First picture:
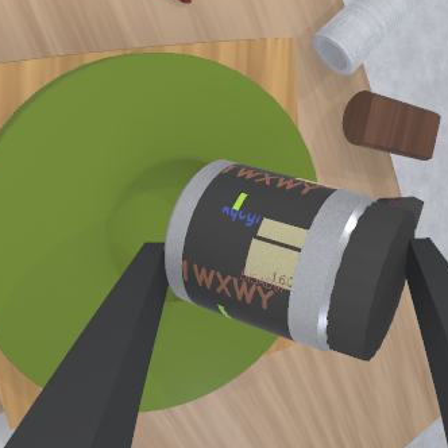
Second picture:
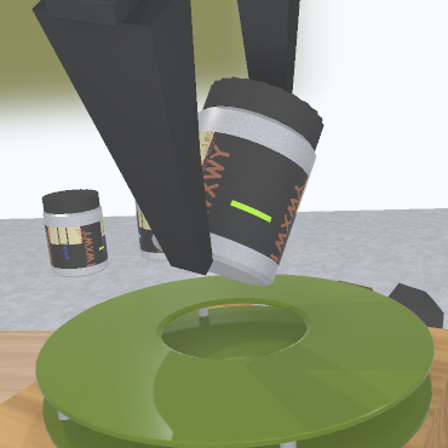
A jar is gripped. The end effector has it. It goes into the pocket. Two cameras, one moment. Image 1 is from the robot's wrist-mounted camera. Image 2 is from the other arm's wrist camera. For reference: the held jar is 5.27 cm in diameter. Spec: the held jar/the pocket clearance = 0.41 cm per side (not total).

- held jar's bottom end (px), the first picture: [204, 229]
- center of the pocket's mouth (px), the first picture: [181, 233]
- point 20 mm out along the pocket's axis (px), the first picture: [201, 248]
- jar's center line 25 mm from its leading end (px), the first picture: [265, 248]
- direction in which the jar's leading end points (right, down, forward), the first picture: [-0.88, -0.22, 0.43]
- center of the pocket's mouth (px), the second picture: [233, 325]
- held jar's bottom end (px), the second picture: [210, 265]
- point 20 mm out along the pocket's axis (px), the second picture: [231, 280]
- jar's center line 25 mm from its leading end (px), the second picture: [230, 209]
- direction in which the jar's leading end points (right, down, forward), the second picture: [-0.33, 0.94, -0.09]
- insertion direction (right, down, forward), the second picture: [0.05, 0.94, 0.34]
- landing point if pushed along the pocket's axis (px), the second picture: [214, 322]
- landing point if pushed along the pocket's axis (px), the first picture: [179, 212]
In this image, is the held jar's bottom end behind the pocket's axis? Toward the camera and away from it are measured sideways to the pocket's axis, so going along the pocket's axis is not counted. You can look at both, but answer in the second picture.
yes
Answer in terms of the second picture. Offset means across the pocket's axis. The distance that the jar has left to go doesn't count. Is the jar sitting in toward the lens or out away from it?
out
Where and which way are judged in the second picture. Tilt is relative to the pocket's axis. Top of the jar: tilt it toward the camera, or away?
Toward
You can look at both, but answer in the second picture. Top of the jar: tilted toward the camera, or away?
Away
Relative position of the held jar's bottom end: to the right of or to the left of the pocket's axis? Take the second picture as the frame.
left
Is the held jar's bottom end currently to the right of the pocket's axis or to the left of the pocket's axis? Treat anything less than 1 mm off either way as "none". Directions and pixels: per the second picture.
left
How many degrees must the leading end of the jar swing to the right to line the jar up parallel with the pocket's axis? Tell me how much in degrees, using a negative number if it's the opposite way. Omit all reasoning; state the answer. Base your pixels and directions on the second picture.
23
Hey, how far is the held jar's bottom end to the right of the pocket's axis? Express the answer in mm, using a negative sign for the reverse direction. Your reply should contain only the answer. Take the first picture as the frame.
-0.8
